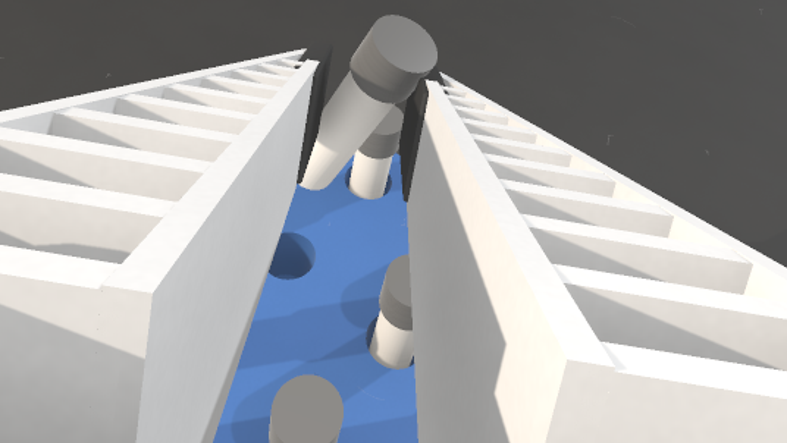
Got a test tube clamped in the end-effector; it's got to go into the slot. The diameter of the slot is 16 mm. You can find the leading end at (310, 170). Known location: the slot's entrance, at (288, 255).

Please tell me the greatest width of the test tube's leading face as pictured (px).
42 px
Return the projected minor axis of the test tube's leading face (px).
35 px
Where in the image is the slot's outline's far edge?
(291, 232)
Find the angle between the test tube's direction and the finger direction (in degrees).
56.3°
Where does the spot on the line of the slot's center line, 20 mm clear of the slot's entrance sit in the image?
(292, 213)
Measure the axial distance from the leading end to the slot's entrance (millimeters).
38.9 mm
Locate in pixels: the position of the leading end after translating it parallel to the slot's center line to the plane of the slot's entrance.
(299, 257)
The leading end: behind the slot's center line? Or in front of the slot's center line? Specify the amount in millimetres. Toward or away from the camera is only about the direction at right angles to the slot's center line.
In front, 0.4 mm
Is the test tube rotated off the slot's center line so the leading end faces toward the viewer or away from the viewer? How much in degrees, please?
Away, 9.2°
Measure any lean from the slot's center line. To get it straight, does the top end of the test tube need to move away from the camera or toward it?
Away
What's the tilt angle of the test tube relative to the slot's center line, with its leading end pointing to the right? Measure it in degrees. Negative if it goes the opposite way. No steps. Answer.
-17.0
